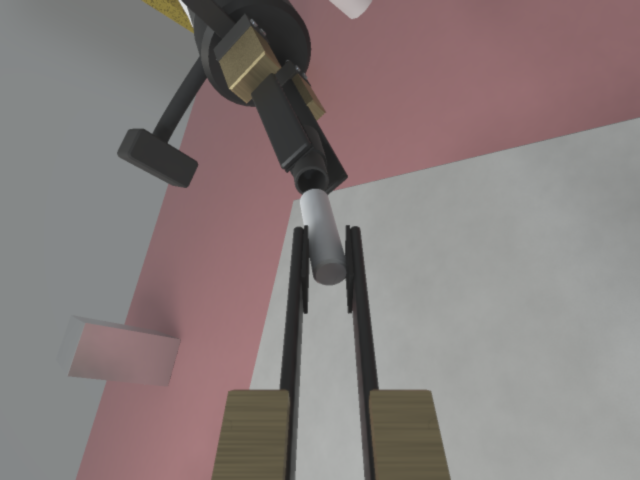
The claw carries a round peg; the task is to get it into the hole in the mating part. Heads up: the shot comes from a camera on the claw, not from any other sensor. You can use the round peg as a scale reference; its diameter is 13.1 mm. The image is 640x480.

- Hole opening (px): (312, 182)
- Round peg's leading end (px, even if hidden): (314, 200)
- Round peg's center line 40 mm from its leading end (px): (327, 257)
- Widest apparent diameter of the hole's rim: 29 px
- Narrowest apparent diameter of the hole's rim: 25 px
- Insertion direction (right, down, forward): [-0.12, -0.58, 0.81]
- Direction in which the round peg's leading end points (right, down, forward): [-0.13, -0.61, 0.78]
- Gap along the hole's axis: 11.1 mm
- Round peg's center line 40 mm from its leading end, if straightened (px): (325, 253)
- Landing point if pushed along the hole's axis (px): (311, 188)
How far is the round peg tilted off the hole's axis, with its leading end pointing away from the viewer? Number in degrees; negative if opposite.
-3
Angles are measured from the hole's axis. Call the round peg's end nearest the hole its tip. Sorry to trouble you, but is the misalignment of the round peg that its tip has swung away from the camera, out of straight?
No
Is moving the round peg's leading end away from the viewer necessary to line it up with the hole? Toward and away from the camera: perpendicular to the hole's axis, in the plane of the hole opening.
No
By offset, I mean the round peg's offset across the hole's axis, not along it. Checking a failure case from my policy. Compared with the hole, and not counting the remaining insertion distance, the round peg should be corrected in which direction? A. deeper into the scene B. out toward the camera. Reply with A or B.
B
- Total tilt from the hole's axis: 3°
